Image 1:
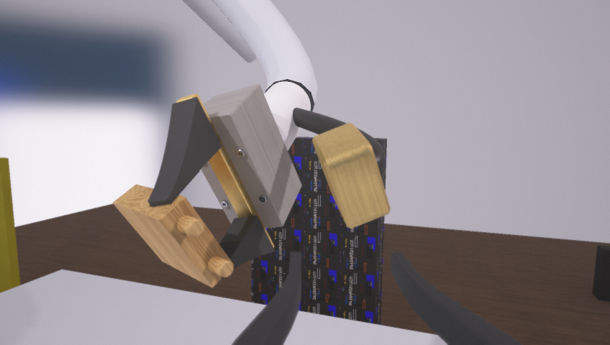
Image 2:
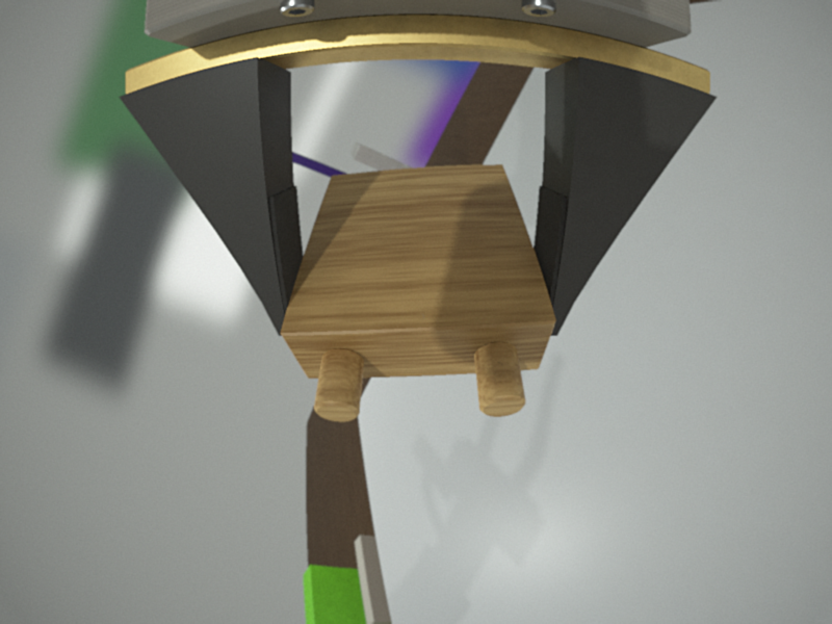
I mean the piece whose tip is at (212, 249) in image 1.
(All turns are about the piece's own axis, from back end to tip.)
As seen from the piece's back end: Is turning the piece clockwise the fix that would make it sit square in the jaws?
no

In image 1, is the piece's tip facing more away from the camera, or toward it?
toward

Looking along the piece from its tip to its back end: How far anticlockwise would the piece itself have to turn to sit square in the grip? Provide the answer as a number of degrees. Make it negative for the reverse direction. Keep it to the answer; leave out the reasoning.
-4

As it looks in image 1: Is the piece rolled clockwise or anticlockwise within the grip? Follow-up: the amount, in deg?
anticlockwise, 4 degrees

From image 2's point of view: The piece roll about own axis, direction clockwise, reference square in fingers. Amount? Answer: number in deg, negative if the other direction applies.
-4
